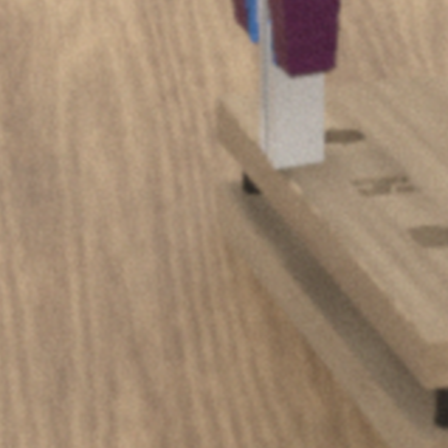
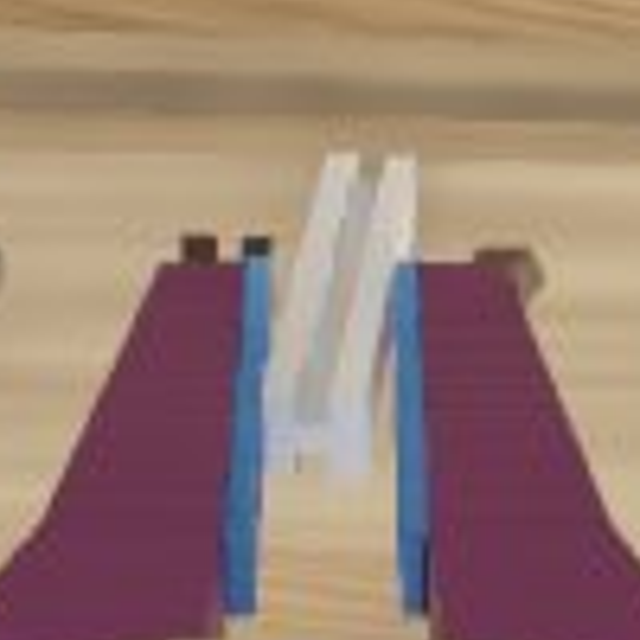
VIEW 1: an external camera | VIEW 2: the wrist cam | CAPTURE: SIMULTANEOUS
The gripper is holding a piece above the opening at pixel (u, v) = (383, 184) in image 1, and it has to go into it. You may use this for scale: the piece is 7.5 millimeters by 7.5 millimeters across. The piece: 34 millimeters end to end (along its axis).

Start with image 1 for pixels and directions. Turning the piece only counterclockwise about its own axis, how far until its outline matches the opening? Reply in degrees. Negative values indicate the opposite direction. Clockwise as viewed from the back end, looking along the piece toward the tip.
-2.6
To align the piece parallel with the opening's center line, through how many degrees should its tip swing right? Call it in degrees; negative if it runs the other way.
-0.4
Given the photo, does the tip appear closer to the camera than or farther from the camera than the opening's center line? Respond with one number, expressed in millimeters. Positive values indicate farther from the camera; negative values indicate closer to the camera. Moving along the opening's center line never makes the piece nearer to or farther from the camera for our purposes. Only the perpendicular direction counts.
9
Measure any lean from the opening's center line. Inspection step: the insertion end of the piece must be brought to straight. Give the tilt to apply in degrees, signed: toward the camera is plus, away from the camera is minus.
10.2°
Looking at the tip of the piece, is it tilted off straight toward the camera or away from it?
Away
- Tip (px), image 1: [291, 153]
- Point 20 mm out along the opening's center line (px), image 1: [385, 49]
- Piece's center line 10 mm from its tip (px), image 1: [291, 91]
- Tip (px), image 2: [371, 192]
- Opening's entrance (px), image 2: [227, 274]
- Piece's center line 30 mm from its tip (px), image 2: [320, 404]
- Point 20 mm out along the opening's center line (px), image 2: [222, 424]
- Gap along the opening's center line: 2 mm
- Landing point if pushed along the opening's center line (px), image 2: [370, 180]
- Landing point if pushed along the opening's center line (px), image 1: [291, 166]
